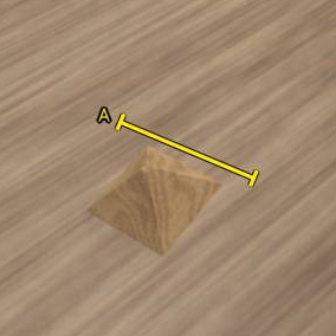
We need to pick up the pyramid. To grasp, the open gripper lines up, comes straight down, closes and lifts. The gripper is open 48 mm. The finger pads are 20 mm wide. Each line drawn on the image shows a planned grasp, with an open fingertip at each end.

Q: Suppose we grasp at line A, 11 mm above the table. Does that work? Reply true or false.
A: false
